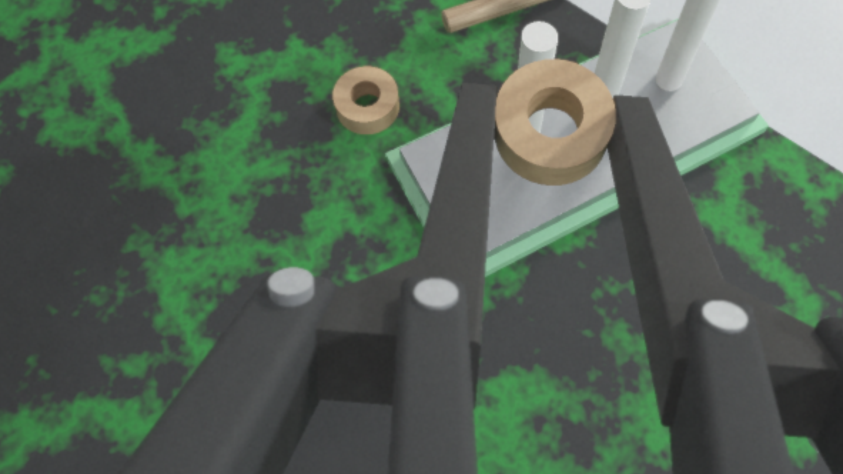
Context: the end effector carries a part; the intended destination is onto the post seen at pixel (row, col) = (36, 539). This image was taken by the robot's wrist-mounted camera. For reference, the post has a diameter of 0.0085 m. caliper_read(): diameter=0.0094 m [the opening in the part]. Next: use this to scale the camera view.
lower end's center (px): (551, 132)
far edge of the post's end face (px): (542, 22)
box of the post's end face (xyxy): [521, 21, 557, 51]
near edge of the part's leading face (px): (542, 185)
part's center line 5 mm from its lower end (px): (553, 120)
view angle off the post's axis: 35.1°
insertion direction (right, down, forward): [-0.03, 0.46, 0.89]
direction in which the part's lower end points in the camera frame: [-0.02, 0.40, 0.92]
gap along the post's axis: 0.034 m
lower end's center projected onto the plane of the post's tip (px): (534, 209)
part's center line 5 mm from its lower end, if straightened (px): (554, 118)

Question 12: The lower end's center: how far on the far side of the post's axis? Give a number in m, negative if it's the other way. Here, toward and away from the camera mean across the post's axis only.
-0.044

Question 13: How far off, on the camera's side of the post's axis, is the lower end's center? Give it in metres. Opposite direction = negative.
0.044

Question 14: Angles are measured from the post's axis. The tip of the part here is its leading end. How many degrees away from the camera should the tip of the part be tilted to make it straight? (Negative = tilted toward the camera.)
-3.9°

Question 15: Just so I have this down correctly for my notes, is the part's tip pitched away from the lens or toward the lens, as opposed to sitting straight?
Away
